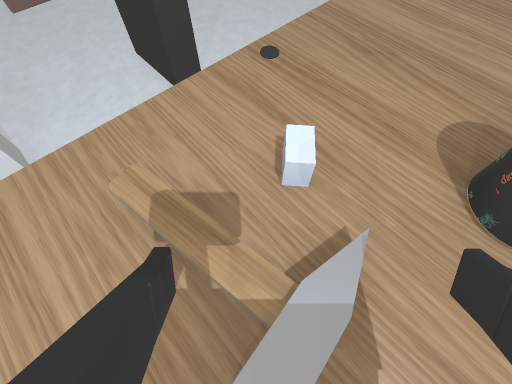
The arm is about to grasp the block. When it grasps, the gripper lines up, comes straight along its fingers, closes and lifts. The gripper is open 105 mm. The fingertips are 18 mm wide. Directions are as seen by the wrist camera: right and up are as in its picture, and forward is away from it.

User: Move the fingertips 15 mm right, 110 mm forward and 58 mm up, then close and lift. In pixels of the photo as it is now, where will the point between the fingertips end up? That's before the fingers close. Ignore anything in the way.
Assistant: [303, 155]

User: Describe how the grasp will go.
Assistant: It's held firmly, and lifts cleanly.

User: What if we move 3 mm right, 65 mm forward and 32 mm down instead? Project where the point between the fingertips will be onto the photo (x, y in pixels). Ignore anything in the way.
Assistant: [297, 292]

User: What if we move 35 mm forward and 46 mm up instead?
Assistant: [299, 159]

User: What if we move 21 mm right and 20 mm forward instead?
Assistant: [352, 257]

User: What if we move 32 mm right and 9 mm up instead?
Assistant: [399, 245]
